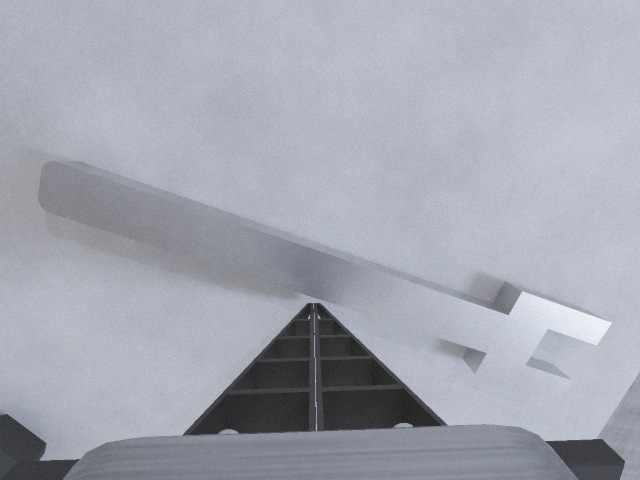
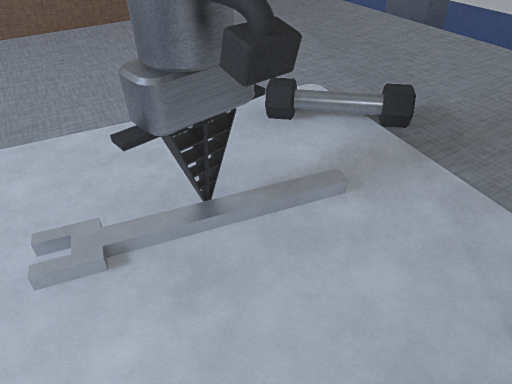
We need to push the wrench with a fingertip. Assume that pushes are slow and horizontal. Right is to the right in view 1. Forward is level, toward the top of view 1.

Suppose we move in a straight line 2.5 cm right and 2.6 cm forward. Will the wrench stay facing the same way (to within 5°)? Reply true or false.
false
